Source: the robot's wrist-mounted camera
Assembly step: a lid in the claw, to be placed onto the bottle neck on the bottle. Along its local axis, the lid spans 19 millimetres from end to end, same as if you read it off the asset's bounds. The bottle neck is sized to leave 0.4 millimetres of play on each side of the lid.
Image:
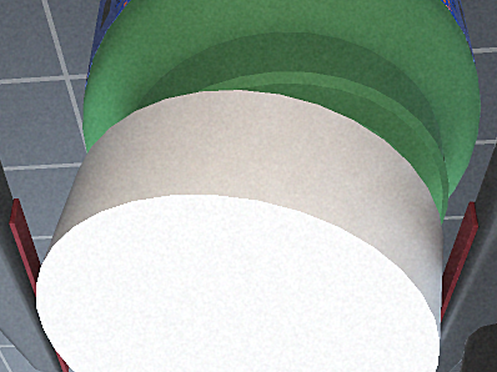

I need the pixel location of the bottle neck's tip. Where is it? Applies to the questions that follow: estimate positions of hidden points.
[280, 220]
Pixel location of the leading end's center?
[253, 247]
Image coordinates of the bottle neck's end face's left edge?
[124, 223]
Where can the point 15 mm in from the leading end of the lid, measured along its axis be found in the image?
[237, 324]
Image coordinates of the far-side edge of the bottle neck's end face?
[279, 318]
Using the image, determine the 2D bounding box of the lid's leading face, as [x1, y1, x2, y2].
[72, 88, 442, 356]
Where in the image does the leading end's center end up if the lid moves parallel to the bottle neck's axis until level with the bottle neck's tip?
[253, 209]
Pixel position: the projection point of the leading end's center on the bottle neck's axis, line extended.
[281, 258]
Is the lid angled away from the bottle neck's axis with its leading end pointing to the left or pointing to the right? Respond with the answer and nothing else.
right
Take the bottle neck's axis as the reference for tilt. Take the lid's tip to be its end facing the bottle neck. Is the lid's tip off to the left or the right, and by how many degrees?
The right, 9°
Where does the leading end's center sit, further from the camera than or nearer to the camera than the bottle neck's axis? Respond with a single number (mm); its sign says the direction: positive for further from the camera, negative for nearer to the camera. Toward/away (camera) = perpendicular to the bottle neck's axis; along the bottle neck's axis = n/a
-3
